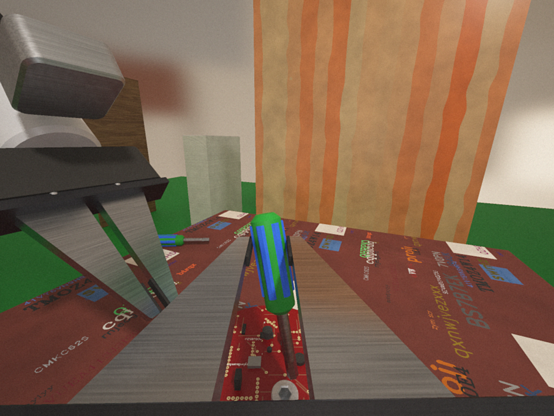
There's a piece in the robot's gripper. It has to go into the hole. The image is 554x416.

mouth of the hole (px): (284, 392)
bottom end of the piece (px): (293, 376)
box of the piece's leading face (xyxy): [287, 371, 298, 380]
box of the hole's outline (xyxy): [278, 386, 291, 398]
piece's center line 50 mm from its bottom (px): (277, 287)
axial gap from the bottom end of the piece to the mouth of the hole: 4.7 mm
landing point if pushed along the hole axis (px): (292, 382)
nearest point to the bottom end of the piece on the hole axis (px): (285, 386)
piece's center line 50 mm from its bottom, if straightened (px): (296, 297)
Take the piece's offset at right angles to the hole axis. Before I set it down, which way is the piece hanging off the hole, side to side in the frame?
Right
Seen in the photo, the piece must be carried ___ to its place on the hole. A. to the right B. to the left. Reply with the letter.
B
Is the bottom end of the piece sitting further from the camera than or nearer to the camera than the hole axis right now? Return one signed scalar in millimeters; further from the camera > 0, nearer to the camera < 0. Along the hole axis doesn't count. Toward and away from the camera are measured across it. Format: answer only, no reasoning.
5.7
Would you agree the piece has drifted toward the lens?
No
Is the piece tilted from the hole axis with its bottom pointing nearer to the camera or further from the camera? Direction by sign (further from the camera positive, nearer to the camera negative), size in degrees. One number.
-12
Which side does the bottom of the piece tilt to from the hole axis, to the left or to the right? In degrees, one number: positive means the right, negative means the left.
12
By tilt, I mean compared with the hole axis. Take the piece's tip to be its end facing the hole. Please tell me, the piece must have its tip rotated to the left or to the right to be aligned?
To the left.
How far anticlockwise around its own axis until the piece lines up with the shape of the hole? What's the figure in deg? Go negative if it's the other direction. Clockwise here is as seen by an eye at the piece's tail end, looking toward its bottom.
0
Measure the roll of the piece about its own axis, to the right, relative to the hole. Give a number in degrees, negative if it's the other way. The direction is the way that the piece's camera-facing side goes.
0
